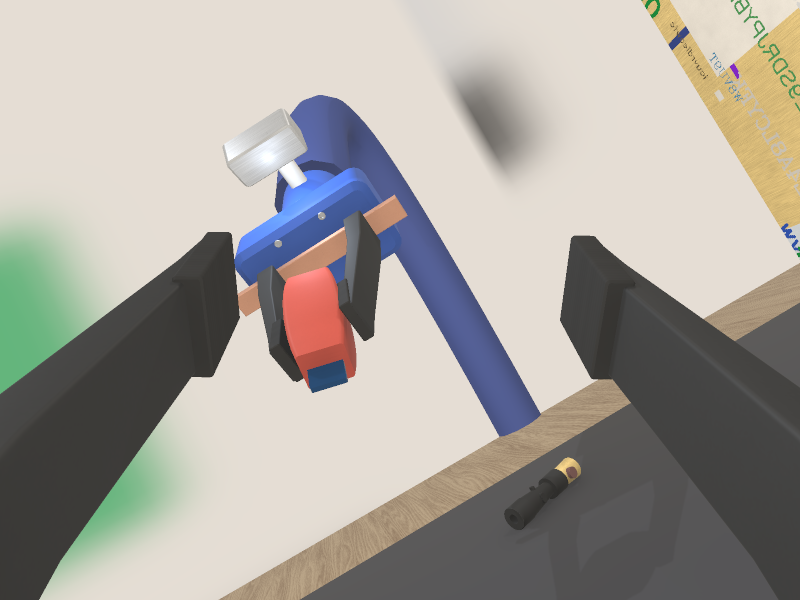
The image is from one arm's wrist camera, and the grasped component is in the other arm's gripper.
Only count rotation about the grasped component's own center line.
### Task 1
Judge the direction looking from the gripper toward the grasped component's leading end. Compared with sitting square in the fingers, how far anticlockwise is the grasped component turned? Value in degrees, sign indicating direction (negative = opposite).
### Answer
16
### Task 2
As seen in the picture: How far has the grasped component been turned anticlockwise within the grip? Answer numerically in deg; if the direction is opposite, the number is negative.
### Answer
-16
